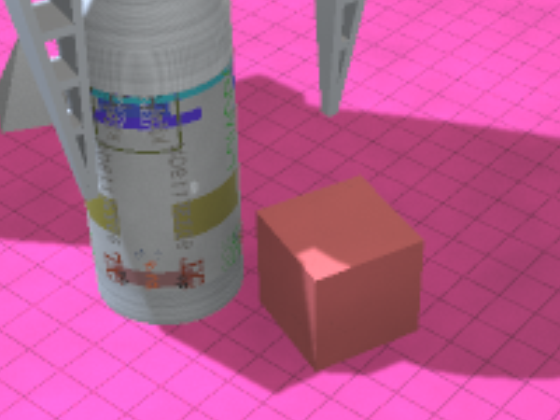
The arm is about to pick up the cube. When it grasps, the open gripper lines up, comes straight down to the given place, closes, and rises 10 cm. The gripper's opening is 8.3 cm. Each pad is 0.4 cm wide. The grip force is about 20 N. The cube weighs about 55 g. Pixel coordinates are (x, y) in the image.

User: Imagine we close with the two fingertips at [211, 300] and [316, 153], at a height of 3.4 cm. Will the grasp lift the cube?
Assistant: No.
